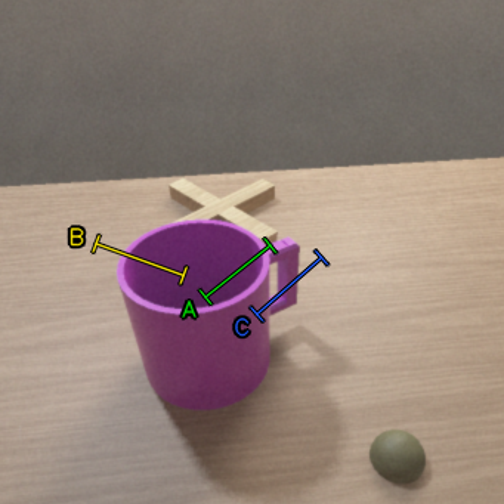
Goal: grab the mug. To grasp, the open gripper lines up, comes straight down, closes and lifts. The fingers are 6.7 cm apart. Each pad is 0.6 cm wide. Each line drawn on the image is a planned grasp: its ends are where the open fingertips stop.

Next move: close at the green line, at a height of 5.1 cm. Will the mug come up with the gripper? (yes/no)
yes
